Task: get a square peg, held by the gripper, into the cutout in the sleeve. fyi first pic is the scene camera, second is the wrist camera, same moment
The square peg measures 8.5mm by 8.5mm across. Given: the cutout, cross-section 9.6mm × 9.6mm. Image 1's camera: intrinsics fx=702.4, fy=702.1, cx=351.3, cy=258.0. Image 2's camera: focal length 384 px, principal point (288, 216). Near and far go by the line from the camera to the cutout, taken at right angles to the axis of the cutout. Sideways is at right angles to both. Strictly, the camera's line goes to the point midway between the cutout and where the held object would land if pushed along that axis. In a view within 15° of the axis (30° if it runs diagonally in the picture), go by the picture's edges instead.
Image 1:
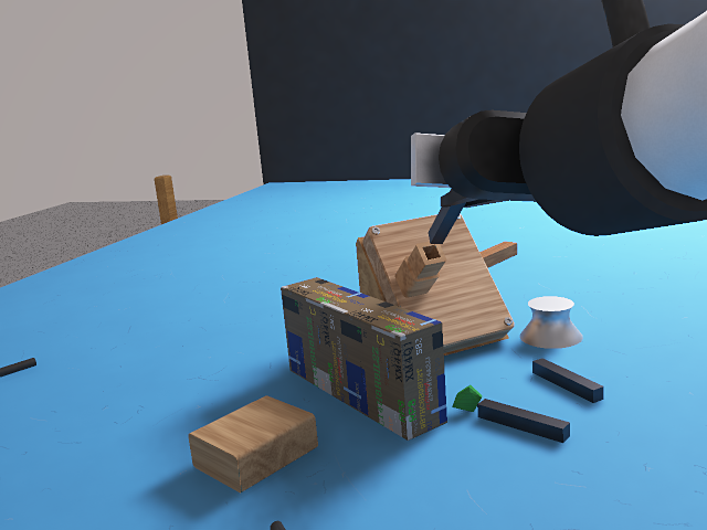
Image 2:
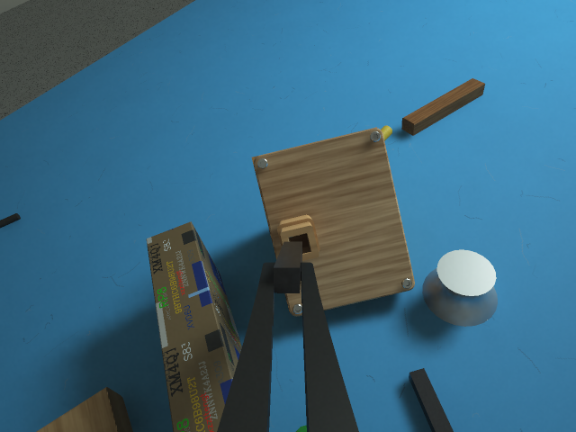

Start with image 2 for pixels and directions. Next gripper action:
Swing the square peg's tail end 3 deg right, pivoting on its tip. Twist it 13 deg counterclockwise, as seen from its tail end. Move the square peg 4 mm right. Then push it straight in.
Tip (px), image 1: (435, 238)
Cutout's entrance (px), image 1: (431, 252)
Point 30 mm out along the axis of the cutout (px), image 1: (447, 227)
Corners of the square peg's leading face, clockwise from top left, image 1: (428, 232), (440, 232), (442, 243), (430, 243)
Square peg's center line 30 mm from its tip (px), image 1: (449, 212)
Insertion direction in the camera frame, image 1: [-0.24, 0.51, 0.83]
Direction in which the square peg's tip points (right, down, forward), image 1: [-0.18, 0.49, 0.85]
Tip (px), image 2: (293, 250)
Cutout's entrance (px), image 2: (299, 244)
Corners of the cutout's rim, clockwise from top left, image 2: (288, 237), (306, 233), (311, 251), (292, 256)
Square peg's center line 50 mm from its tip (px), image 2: (287, 278)
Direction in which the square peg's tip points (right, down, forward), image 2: [0.06, -0.09, 0.99]
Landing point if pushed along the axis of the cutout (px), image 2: (292, 244)
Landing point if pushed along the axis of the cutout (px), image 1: (426, 252)
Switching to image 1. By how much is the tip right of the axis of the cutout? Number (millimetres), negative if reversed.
-3
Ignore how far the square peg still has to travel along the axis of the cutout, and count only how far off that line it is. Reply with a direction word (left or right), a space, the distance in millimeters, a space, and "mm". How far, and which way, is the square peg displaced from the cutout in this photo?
left 3 mm
